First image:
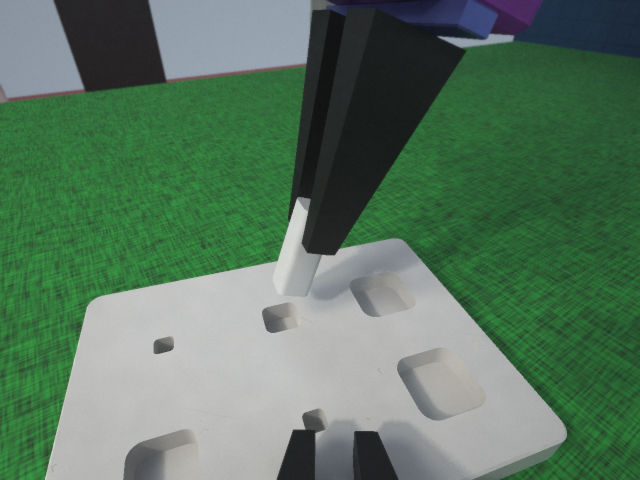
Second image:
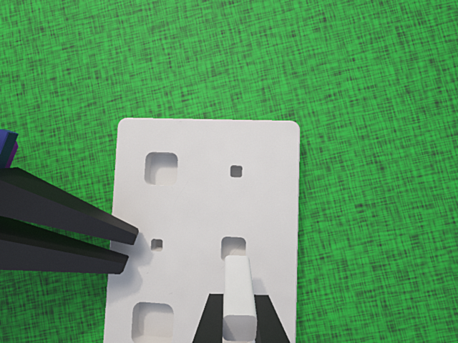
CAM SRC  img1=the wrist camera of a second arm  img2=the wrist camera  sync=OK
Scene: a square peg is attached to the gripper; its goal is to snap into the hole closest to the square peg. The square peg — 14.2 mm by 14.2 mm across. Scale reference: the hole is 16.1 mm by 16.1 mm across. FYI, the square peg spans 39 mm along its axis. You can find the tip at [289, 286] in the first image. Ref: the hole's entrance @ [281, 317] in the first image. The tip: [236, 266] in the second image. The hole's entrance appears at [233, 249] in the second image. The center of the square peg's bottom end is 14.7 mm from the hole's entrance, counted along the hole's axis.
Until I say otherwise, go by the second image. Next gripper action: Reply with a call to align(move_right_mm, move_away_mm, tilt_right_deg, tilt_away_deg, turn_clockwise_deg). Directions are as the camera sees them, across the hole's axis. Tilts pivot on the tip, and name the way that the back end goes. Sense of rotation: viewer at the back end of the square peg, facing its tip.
align(-3.7, -5.1, -6, -19, 0)
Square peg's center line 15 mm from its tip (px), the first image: [299, 257]
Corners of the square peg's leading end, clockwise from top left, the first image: [271, 276], [300, 278], [309, 297], [278, 295]
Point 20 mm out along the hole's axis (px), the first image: [278, 284]
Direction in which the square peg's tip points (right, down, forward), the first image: [-0.31, 0.86, 0.41]
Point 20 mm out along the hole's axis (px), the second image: [231, 259]
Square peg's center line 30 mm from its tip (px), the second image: [238, 309]
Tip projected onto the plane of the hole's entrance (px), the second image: [237, 258]
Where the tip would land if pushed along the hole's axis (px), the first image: [291, 309]
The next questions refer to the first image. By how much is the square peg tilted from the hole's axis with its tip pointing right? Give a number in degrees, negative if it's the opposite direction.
-18.5
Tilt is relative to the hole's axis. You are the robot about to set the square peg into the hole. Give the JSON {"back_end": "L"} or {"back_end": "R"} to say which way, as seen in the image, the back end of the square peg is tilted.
{"back_end": "R"}
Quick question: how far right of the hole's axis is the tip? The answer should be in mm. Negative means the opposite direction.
4.8
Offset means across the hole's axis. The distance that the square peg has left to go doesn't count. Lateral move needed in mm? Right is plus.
-4.8 mm
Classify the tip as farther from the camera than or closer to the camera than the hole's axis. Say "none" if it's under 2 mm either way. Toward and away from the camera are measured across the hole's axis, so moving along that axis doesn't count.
Farther
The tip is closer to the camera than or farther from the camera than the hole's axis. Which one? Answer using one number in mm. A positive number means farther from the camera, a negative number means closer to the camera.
4.1
